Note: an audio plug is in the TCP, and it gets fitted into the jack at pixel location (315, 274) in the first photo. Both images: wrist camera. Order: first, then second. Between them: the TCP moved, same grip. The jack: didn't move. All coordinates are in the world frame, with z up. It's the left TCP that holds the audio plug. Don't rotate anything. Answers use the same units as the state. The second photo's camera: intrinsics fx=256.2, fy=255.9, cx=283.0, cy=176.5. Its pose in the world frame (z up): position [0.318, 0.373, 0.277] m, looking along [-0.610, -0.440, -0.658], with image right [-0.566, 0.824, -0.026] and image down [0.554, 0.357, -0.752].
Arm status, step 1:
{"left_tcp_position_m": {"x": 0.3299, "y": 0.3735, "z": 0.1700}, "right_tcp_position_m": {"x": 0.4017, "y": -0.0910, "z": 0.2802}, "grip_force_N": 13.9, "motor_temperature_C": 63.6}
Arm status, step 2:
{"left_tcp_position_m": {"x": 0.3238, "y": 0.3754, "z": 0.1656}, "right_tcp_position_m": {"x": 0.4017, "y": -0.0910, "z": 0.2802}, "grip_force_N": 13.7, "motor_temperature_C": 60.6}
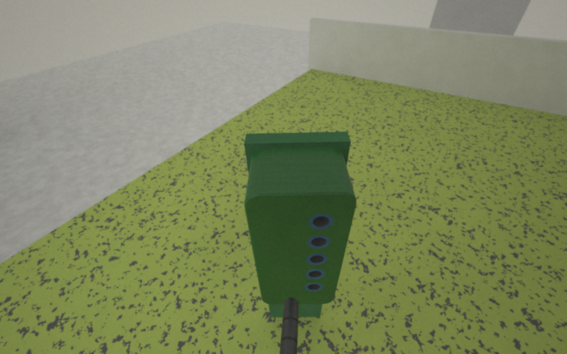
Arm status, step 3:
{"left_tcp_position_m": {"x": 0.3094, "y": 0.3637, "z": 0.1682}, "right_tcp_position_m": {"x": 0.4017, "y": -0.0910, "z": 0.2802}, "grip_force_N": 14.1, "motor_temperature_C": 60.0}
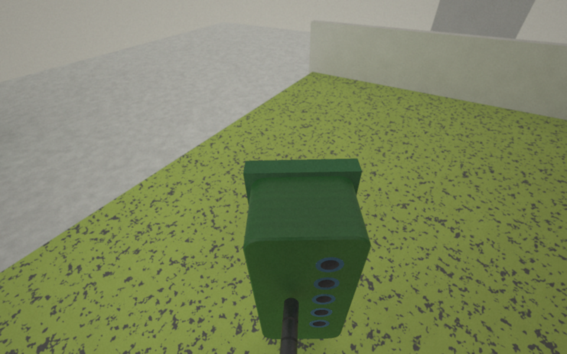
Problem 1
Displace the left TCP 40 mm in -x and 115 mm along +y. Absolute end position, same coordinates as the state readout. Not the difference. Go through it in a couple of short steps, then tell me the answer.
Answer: Now at {"x": 0.3094, "y": 0.3637, "z": 0.1682}
Move by {"x": -0.0400, "y": 0.1150, "z": 0.0000}
x: 0.3094 - 0.0400 = 0.2694
y: 0.3637 + 0.1150 = 0.4787
z: 0.1682 + 0.0000 = 0.1682
Final answer: {"x": 0.2694, "y": 0.4787, "z": 0.1682}
